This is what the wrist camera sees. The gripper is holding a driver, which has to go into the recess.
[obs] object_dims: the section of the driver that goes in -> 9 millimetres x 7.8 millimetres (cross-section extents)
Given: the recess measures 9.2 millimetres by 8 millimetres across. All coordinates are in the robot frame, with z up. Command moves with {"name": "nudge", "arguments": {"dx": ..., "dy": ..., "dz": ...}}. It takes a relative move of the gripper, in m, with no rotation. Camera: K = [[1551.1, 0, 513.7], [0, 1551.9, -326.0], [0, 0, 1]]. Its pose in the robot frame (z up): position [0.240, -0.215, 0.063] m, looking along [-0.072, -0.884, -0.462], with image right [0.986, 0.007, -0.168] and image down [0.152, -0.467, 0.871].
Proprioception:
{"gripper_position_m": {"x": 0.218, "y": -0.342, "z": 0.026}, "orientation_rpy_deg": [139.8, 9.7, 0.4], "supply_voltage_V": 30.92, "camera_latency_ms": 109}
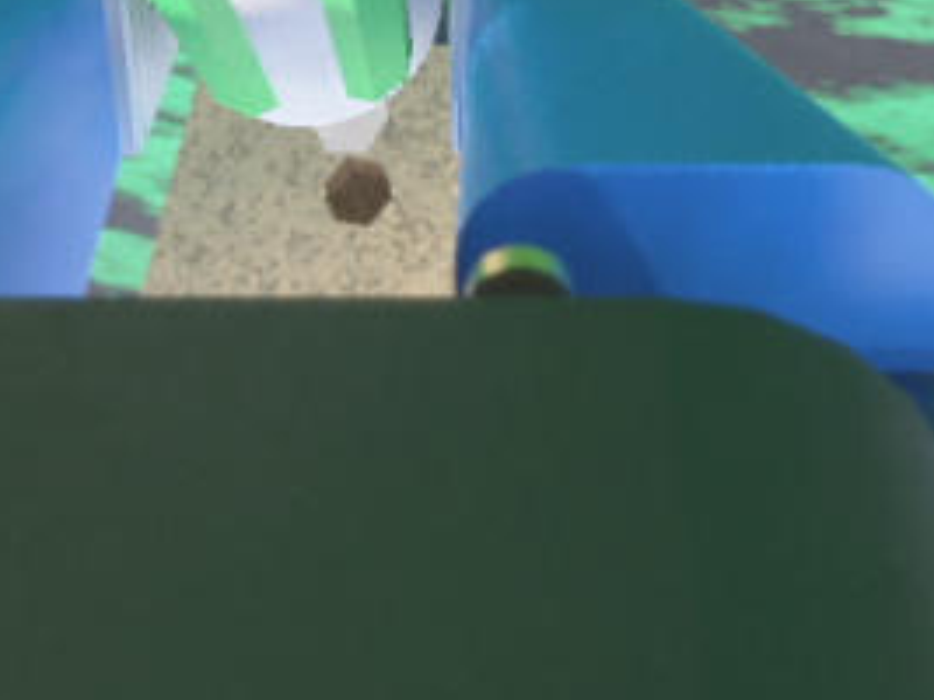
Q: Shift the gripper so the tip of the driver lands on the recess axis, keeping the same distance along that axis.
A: {"name": "nudge", "arguments": {"dx": 0.000, "dy": 0.000, "dz": 0.004}}
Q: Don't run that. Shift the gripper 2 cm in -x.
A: {"name": "nudge", "arguments": {"dx": -0.020, "dy": 0.000, "dz": 0.000}}
